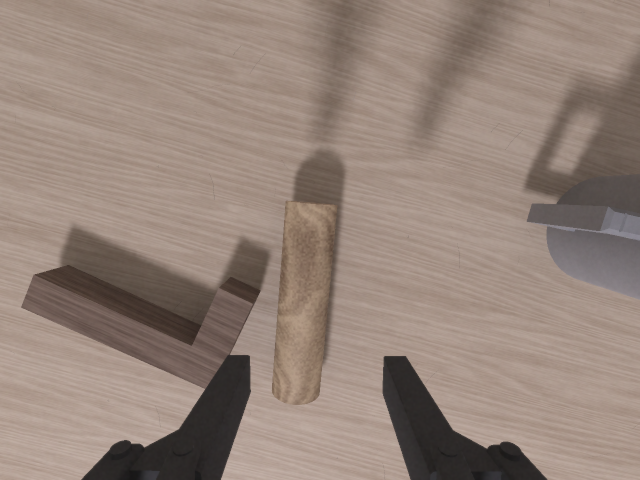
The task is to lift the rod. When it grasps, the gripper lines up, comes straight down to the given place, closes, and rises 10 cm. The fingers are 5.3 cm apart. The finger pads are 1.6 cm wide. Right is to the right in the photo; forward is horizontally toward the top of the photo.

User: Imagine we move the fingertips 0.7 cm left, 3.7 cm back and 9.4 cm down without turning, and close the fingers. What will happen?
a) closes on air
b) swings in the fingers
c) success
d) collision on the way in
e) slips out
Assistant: c
